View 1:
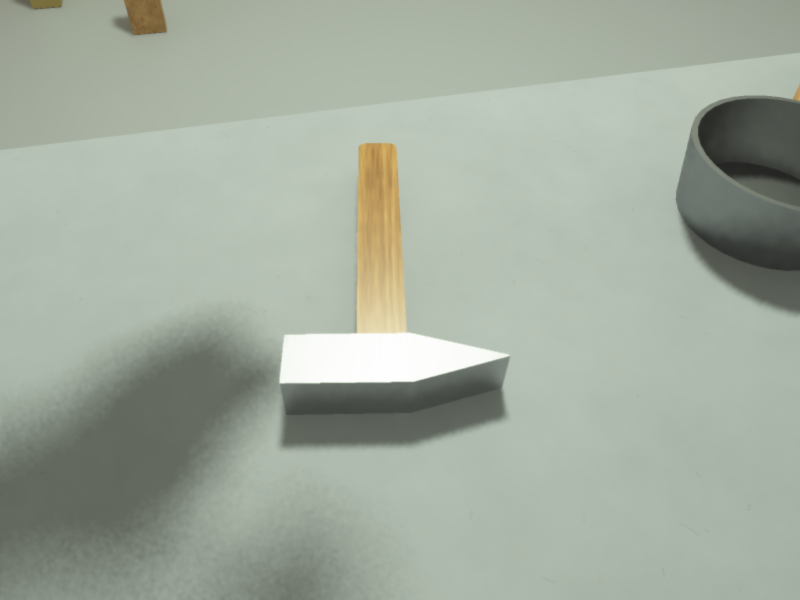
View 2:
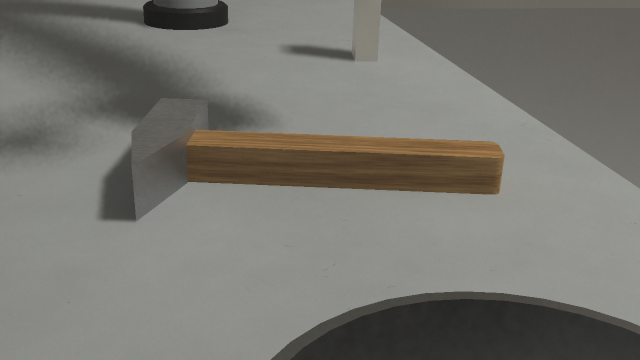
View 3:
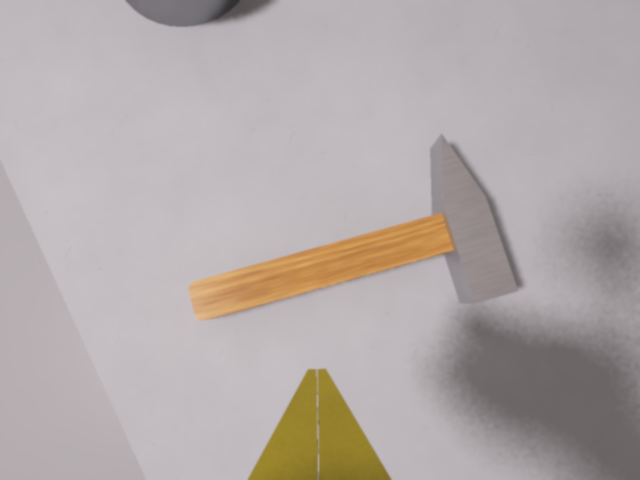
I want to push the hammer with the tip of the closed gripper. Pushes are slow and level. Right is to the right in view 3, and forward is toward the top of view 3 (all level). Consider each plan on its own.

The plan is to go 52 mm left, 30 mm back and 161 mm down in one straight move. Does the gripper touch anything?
Yes

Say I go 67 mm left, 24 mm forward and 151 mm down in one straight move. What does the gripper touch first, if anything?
The hammer

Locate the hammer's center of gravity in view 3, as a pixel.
(452, 236)
